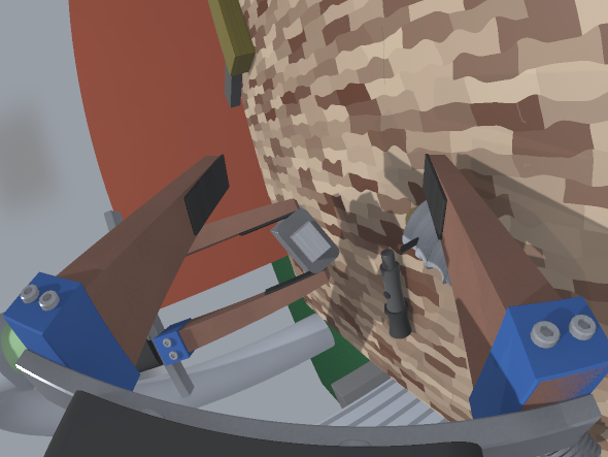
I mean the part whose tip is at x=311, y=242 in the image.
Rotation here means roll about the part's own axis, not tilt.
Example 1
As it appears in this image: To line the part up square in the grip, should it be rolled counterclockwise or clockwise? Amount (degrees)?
clockwise, 17°
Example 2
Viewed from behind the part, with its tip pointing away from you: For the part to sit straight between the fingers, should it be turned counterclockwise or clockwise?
counterclockwise
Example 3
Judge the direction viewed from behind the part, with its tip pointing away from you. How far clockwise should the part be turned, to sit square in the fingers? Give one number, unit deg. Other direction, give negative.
-17
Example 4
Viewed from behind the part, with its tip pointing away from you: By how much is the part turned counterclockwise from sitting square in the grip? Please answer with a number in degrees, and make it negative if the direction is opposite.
-17
